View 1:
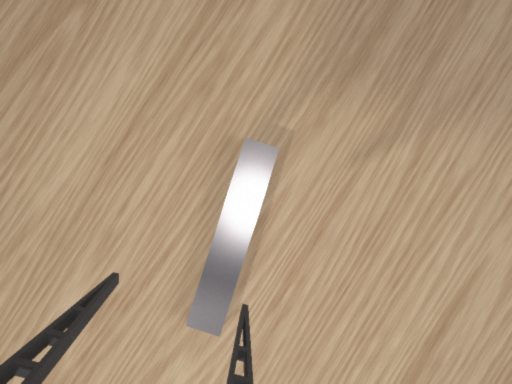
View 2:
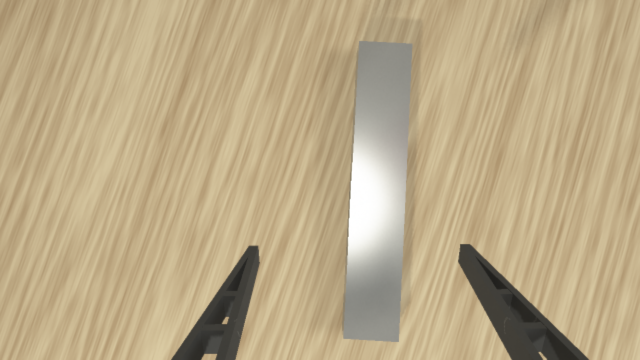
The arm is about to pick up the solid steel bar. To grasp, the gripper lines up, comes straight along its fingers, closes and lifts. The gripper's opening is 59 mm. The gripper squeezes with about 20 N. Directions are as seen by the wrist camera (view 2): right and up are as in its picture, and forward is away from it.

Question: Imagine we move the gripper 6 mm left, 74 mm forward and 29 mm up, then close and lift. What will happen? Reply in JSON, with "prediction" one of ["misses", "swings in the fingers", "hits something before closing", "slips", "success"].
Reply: {"prediction": "hits something before closing"}

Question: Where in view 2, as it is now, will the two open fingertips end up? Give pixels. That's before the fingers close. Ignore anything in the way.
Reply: (269, 166) and (393, 165)
